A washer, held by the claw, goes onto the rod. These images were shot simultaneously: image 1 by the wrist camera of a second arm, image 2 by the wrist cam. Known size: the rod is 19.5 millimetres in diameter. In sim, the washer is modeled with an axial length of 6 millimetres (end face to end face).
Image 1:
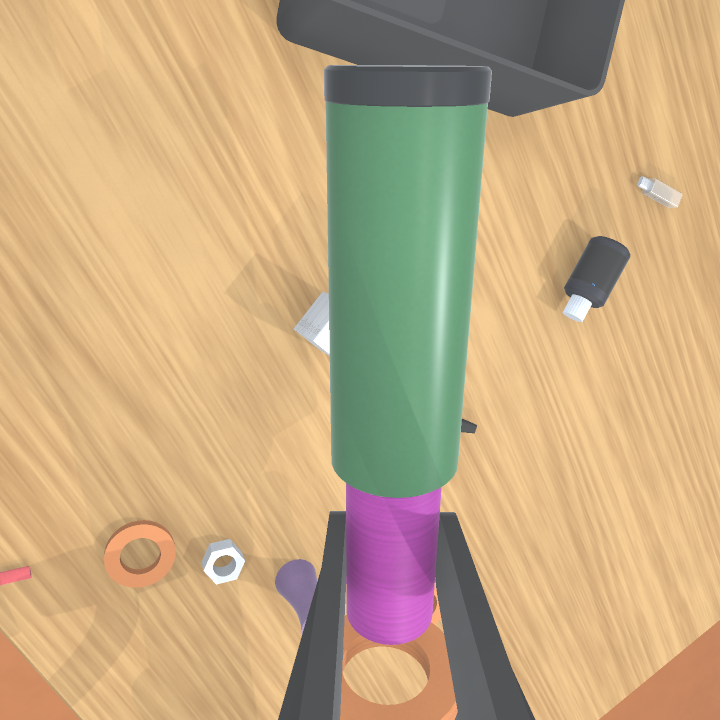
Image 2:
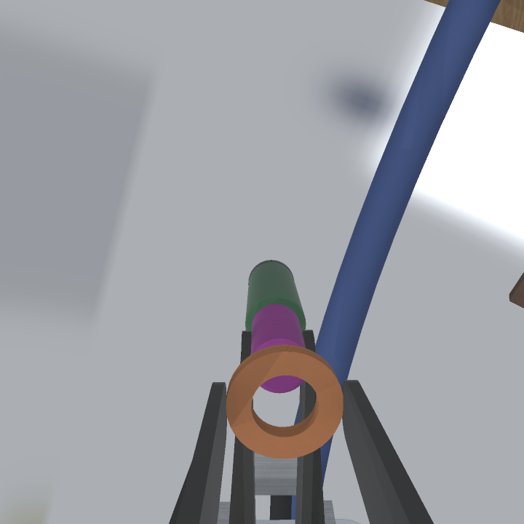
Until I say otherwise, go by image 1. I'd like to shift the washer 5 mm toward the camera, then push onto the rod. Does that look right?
Not yet. That move goes the wrong way. Move the washer 5 mm away from the camera. Then push it straight on.
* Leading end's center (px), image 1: [385, 665]
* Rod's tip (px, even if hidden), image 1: [389, 616]
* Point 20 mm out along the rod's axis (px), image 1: [387, 677]
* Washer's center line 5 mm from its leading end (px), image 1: [384, 680]
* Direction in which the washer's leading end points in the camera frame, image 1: [0.03, -0.91, -0.41]
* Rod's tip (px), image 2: [280, 368]
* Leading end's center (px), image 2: [283, 397]
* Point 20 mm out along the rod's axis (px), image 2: [283, 398]
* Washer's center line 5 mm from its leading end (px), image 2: [284, 405]
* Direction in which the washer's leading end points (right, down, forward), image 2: [-0.03, -0.22, 0.98]
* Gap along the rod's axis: 10 mm
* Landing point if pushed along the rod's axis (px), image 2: [282, 382]
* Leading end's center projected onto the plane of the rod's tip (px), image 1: [386, 633]
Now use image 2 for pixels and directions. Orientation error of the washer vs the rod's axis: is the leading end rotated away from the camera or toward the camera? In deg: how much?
1° toward
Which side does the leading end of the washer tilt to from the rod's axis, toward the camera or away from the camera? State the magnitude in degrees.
1° toward
